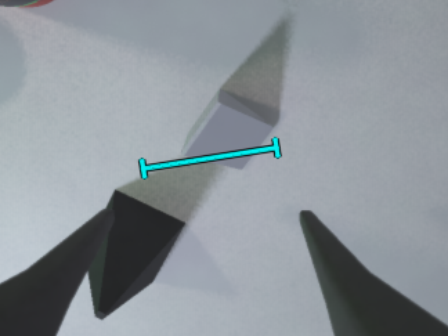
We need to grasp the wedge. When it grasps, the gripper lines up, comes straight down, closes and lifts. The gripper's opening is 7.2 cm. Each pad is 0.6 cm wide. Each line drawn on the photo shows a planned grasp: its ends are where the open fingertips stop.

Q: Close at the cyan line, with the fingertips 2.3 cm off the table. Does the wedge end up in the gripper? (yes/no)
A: no
